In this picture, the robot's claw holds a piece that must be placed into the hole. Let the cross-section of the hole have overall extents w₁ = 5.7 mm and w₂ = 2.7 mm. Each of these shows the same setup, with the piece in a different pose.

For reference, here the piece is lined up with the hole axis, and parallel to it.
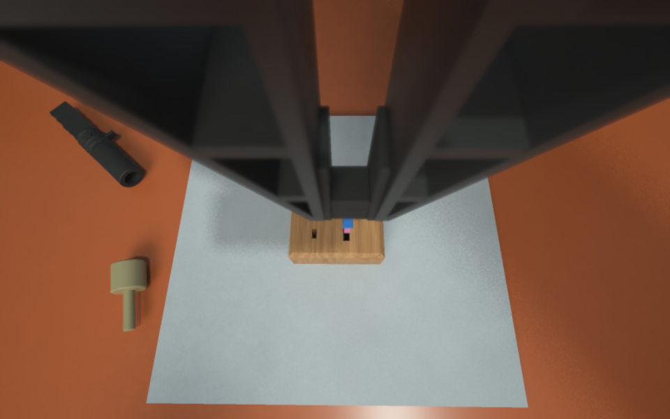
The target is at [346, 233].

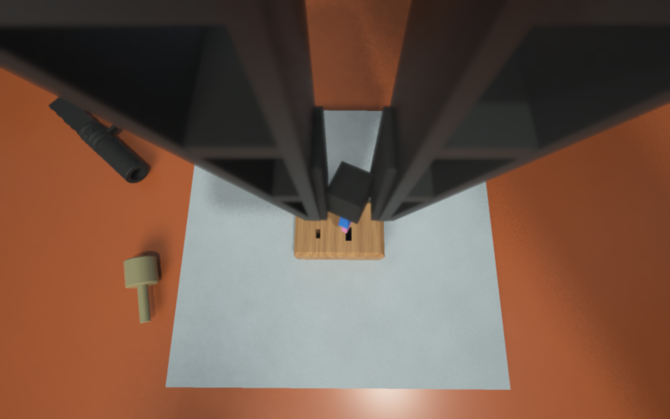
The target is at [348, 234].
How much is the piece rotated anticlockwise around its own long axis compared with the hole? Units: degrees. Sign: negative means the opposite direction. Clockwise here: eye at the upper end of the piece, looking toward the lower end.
-25
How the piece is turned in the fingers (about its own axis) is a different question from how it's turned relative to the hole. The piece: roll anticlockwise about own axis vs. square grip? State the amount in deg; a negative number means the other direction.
-25
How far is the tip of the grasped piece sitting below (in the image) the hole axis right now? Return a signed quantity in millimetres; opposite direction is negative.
0.0
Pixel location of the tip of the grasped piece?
[346, 226]
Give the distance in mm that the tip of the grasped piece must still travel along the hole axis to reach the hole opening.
Hard to tell from nearly end-on: probably 11 to 25 mm. A look from the side would help.

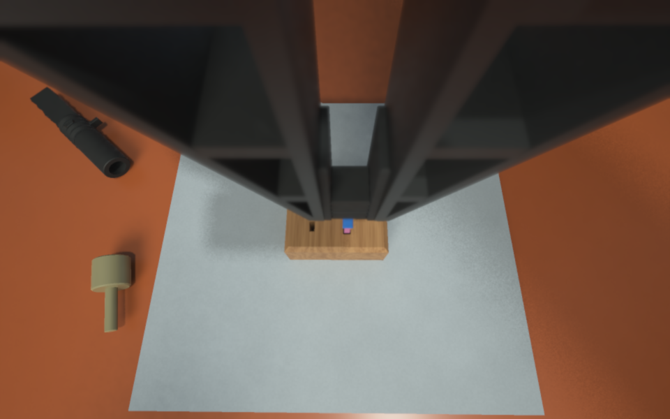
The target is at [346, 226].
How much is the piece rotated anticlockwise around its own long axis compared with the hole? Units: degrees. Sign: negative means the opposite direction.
0
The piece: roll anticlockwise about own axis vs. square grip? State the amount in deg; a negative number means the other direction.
0
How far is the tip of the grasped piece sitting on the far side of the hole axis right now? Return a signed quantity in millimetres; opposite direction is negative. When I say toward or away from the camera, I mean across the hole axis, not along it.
0.0
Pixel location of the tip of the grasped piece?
[346, 226]
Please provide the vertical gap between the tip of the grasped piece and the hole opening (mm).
0.2 mm

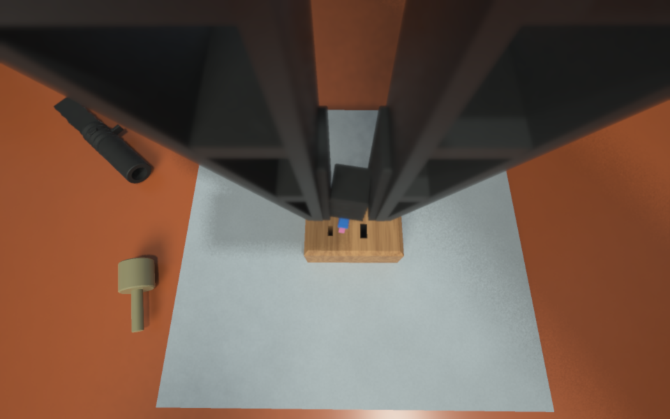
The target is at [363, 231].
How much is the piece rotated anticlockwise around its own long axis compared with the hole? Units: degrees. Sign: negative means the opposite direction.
-8
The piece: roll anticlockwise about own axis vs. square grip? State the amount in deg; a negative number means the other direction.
-8
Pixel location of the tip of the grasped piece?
[342, 226]
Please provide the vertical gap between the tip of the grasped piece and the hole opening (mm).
5.3 mm

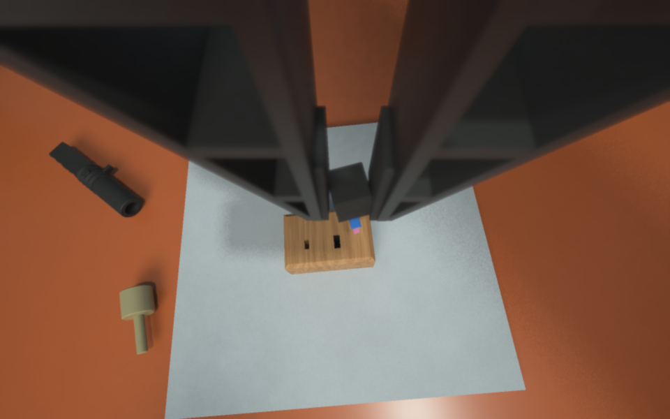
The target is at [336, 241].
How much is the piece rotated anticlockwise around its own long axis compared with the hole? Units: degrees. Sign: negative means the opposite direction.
8
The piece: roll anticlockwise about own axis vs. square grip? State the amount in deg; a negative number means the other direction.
14
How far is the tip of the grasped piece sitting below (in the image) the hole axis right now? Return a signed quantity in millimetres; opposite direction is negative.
-1.0
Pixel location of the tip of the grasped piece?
[355, 227]
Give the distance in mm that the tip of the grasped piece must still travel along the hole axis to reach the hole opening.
Hard to tell from nearly end-on: probably 13 to 26 mm. A look from the side would help.

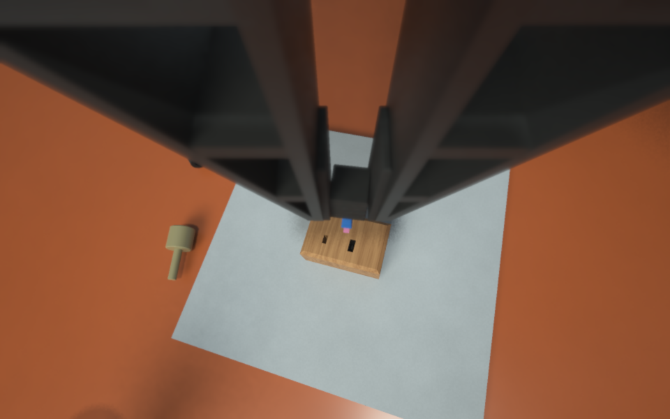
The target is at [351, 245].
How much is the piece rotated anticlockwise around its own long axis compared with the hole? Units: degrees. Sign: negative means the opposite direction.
8
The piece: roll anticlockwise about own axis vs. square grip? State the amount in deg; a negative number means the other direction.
-7
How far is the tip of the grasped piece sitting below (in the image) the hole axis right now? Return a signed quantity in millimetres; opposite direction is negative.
0.1
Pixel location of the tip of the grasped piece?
[346, 226]
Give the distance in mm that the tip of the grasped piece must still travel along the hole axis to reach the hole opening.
Hard to tell from nearly end-on: probably 24 to 39 mm. A look from the side would help.

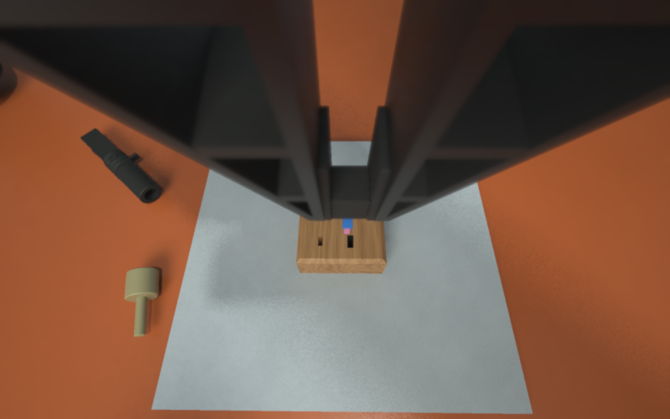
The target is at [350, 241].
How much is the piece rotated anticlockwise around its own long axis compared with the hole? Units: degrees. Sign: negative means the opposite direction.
0
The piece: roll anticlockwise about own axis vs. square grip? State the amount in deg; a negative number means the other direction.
0
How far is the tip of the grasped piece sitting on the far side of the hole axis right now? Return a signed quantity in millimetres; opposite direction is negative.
-2.4
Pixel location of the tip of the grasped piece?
[346, 227]
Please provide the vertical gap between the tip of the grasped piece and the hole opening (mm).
19.6 mm

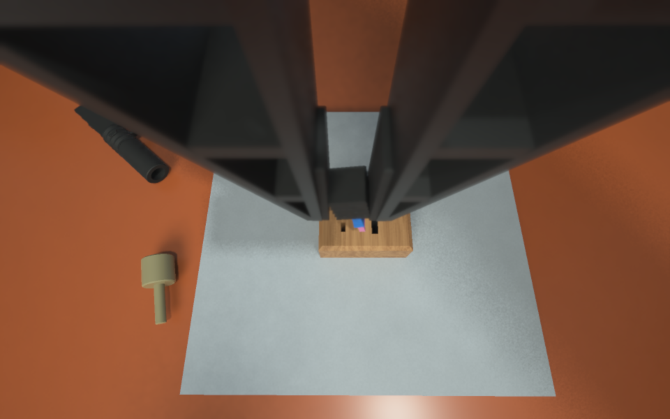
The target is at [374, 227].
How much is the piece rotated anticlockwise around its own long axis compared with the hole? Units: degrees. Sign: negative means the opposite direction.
0
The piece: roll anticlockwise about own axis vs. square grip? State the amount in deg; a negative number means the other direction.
0
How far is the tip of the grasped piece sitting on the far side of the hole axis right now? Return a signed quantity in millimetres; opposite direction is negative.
-4.4
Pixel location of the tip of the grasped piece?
[362, 225]
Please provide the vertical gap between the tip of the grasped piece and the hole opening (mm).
11.5 mm
